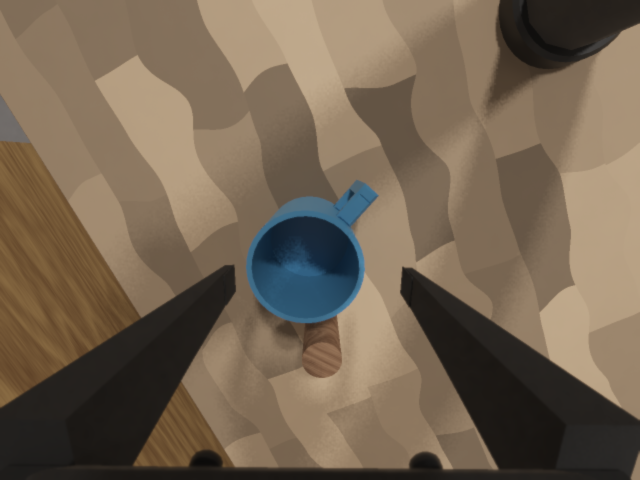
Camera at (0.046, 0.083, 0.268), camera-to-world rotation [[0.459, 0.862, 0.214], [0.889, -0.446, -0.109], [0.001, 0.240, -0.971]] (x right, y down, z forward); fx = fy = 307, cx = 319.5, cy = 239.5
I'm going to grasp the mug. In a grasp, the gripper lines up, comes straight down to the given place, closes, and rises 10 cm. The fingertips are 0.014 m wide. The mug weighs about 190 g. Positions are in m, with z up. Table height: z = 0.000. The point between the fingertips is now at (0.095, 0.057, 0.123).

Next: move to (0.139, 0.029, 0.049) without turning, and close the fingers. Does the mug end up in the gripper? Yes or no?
No

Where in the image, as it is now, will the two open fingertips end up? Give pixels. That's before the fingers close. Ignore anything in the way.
(259, 306) and (366, 307)
